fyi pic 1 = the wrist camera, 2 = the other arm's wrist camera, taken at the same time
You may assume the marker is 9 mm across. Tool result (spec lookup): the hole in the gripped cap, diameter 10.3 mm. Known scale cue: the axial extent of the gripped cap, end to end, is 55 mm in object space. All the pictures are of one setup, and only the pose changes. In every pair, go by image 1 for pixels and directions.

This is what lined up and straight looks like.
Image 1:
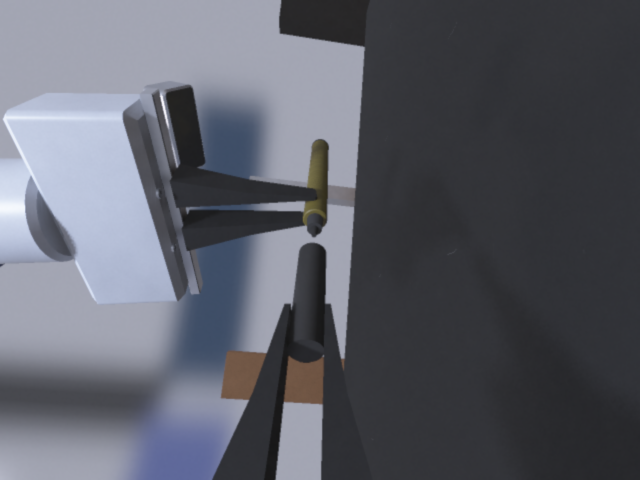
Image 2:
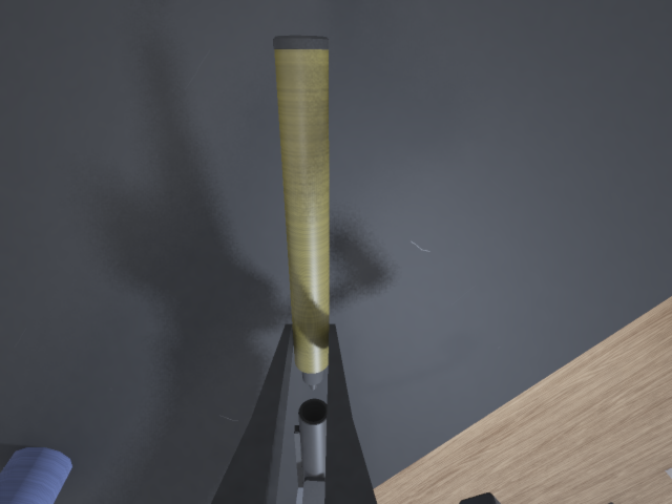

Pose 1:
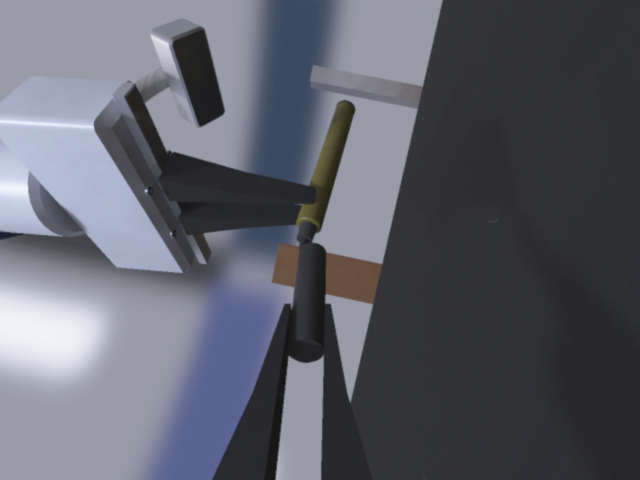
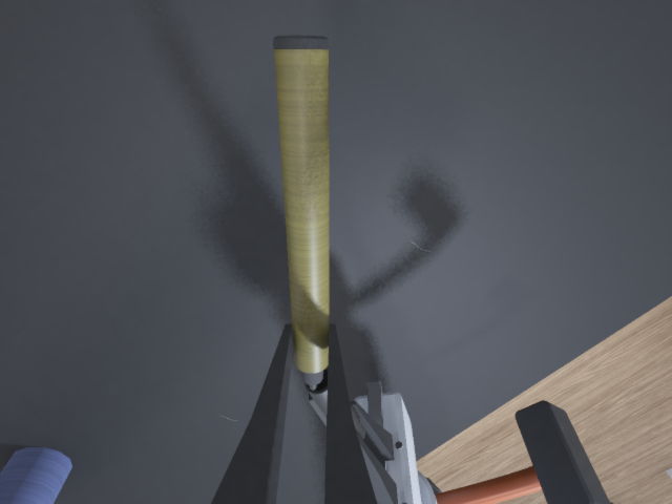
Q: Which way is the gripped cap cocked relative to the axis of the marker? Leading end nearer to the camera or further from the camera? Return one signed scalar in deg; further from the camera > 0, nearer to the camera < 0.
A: 19
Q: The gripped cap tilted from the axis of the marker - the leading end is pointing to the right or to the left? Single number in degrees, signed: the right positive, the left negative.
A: -7
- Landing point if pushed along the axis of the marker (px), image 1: x=313, y=249
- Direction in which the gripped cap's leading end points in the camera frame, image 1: [0.03, -0.59, 0.81]
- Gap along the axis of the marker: 2 mm

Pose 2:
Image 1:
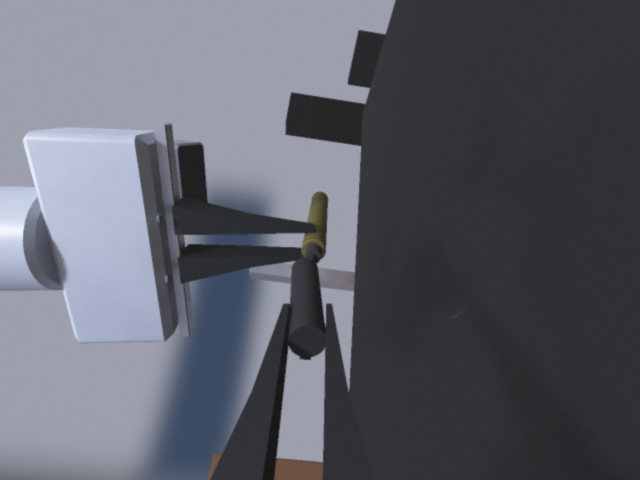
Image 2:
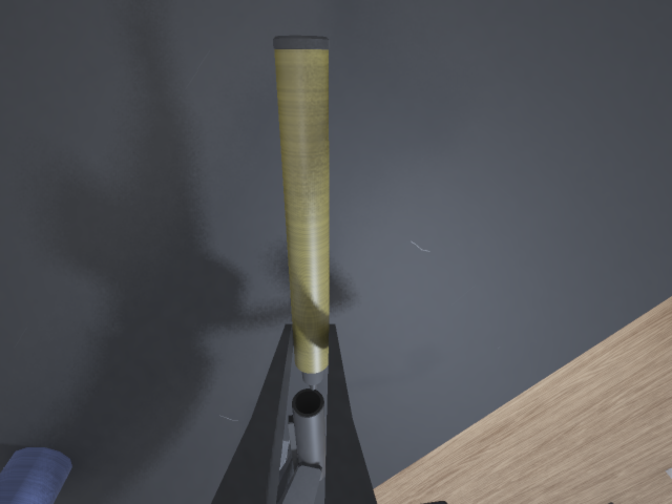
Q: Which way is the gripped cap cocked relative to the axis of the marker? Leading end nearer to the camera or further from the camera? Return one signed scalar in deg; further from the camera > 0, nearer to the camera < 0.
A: 1
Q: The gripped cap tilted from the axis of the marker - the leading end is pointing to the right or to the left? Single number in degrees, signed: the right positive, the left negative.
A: -5
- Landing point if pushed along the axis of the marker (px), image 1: x=305, y=265
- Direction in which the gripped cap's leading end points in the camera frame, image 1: [-0.06, -0.37, 0.93]
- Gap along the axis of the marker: 5 mm

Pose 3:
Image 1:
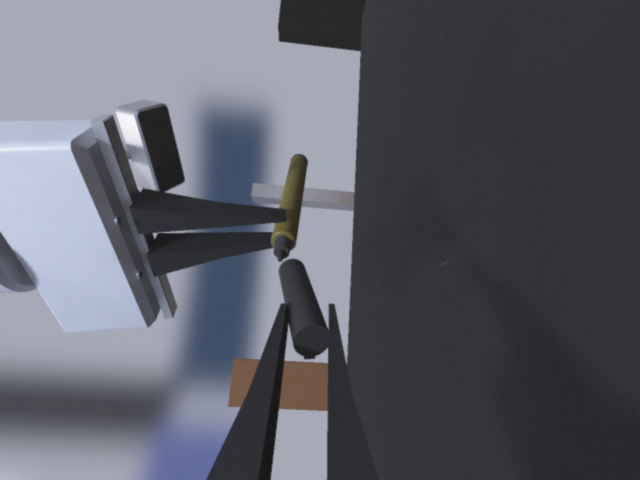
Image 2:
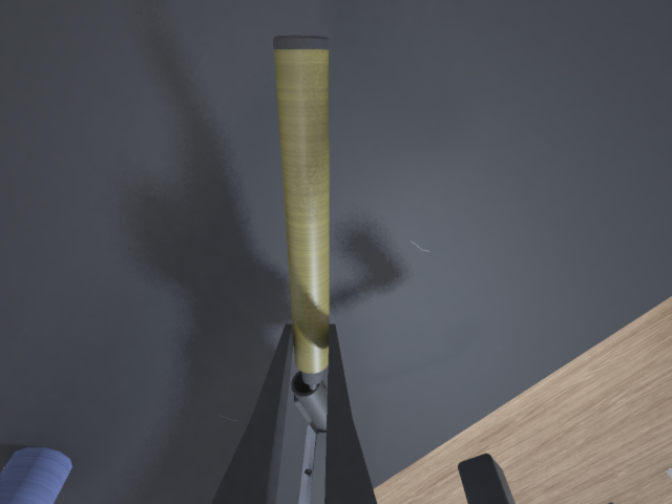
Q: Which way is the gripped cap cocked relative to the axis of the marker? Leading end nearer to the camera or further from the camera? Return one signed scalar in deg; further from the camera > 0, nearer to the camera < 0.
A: 16
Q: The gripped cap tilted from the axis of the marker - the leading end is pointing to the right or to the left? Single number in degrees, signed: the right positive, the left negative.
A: -10
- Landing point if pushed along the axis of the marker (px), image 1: x=292, y=265
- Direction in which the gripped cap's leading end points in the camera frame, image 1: [-0.20, -0.36, 0.91]
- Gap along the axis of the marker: 4 mm

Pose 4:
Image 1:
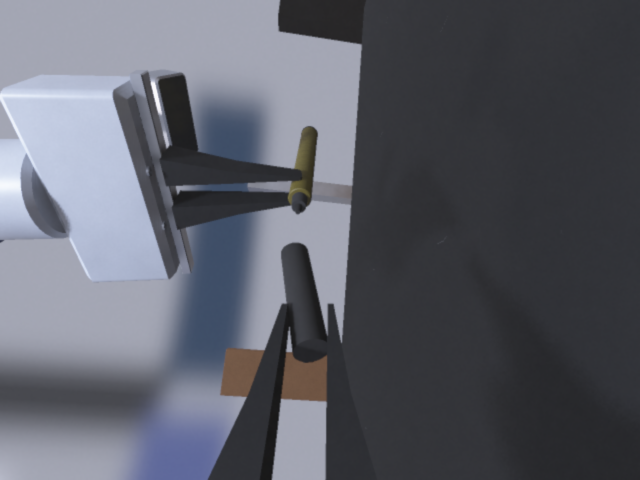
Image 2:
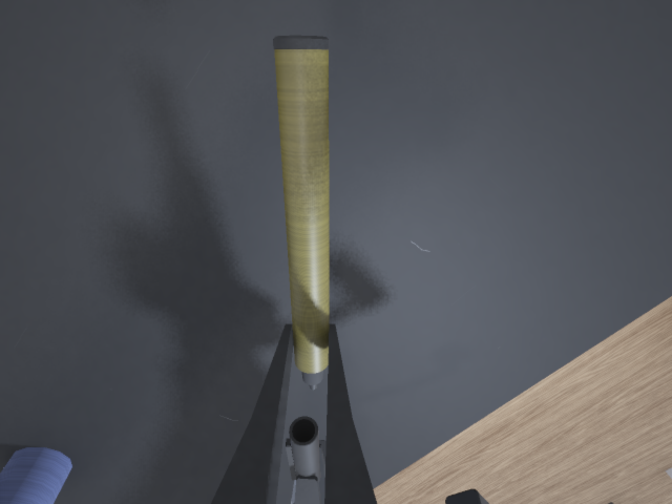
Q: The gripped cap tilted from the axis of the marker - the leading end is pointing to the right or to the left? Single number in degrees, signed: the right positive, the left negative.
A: -11
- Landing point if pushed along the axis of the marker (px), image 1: x=299, y=220
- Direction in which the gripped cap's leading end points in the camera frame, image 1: [-0.17, -0.59, 0.79]
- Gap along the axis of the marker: 29 mm
